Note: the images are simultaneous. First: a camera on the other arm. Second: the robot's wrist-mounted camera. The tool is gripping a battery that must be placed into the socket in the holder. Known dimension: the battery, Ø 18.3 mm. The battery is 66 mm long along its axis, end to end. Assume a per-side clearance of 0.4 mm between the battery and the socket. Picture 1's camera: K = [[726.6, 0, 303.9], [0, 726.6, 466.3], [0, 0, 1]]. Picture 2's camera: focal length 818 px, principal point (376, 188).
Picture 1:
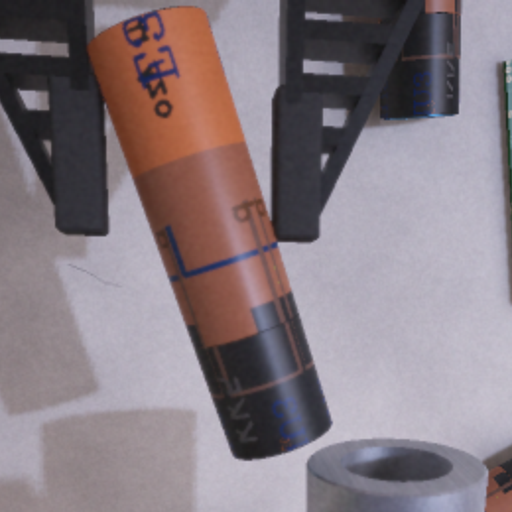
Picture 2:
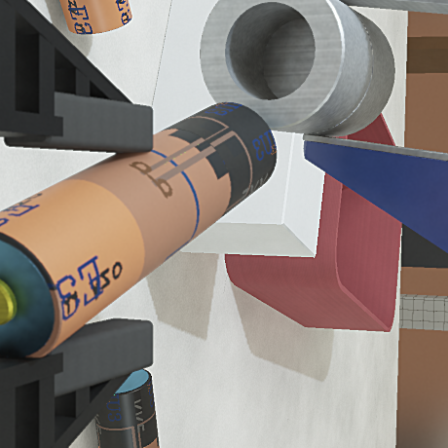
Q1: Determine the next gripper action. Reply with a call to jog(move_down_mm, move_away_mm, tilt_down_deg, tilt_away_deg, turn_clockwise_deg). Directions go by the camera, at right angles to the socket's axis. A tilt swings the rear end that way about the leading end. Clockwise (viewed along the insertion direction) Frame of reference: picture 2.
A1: jog(-19.6, -2.3, -18, 2, 0)
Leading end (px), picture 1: (282, 439)
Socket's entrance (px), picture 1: (396, 463)
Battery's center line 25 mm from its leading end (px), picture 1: (235, 299)
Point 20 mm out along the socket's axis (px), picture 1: (402, 345)
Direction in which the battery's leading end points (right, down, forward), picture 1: [0.30, 0.90, 0.32]
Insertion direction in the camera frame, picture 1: [-0.01, 0.95, 0.32]
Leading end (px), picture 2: (234, 147)
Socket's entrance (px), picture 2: (269, 51)
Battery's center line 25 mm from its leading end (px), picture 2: (166, 190)
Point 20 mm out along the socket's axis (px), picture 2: (222, 35)
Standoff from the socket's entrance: 2.9 mm
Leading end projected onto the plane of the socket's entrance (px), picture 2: (240, 148)
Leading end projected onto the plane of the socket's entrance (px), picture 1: (282, 455)
